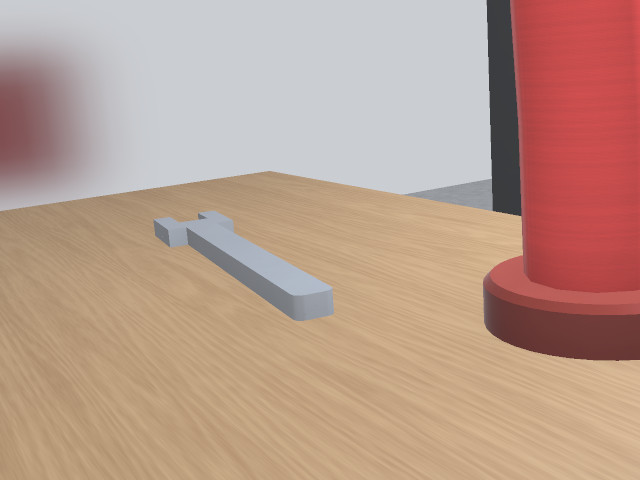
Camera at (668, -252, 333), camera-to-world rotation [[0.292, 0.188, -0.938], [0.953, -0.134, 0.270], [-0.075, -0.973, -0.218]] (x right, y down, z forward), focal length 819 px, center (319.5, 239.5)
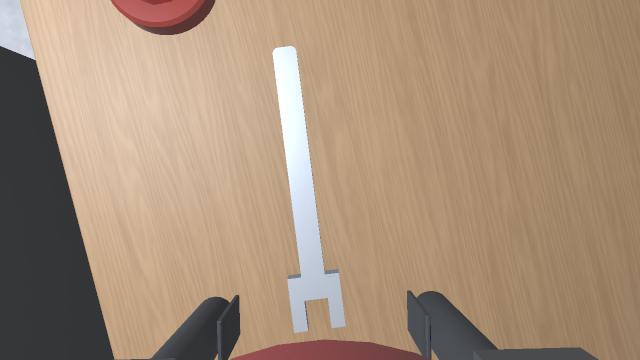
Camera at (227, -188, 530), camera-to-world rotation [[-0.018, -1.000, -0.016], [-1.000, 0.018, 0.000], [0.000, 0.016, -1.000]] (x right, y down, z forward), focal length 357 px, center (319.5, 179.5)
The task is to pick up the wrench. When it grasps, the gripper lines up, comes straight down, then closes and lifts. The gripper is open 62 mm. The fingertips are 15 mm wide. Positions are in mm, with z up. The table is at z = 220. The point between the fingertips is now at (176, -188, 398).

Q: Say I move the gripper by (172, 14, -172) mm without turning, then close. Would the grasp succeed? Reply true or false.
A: false

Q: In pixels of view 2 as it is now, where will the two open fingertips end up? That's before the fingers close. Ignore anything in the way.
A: (264, 33) and (337, 31)

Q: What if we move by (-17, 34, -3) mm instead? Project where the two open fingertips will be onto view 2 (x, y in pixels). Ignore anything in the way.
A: (154, 355) and (316, 351)

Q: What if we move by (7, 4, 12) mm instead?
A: (219, 308) and (404, 303)

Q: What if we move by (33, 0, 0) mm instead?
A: (238, 226) and (405, 221)

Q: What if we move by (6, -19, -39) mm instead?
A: (296, 269) and (425, 266)

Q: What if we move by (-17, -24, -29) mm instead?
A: (309, 326) and (445, 322)

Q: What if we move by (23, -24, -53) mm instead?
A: (308, 228) and (428, 225)
